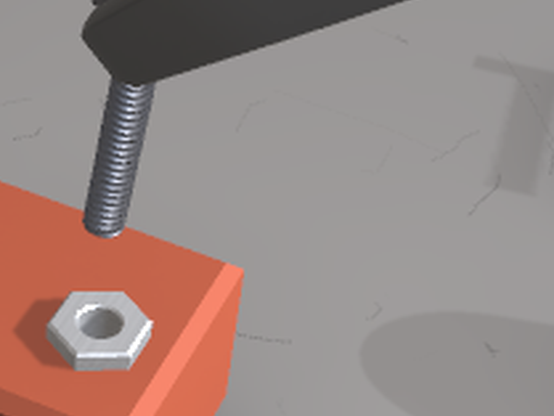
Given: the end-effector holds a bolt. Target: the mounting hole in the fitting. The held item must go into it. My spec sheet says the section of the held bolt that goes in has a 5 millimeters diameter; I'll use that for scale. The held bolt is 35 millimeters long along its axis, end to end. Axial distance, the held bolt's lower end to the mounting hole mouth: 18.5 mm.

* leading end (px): (103, 224)
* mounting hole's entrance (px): (99, 321)
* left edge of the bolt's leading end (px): (82, 221)
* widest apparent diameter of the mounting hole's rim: 44 px
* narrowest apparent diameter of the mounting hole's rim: 31 px
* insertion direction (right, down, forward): [-0.06, 0.71, 0.70]
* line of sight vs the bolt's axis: 48°
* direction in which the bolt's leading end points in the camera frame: [-0.17, 0.70, 0.70]
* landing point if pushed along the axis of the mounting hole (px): (95, 336)

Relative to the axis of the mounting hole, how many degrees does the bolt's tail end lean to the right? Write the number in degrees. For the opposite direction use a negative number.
6

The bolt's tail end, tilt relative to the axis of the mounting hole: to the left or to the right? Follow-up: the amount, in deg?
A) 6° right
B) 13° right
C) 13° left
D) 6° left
A

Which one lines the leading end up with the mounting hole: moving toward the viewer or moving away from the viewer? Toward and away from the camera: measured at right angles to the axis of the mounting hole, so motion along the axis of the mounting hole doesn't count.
away

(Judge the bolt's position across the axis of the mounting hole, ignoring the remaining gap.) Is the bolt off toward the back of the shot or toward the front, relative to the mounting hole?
Toward the front
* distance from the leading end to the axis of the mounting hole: 2.6 mm
